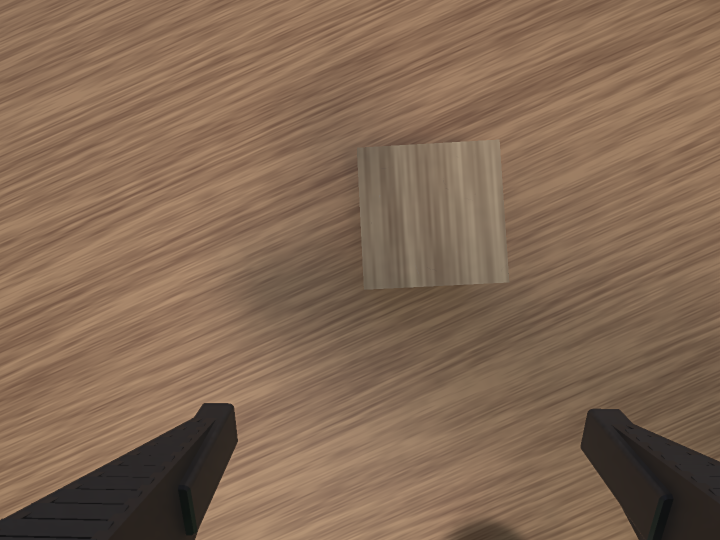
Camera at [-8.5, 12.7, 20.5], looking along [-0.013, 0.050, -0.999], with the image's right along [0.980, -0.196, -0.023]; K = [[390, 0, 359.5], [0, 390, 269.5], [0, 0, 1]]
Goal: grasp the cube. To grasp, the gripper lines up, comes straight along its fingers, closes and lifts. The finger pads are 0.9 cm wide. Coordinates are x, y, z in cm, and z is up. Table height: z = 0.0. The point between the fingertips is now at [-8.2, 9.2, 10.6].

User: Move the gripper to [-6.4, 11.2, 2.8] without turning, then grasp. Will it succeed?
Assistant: No.
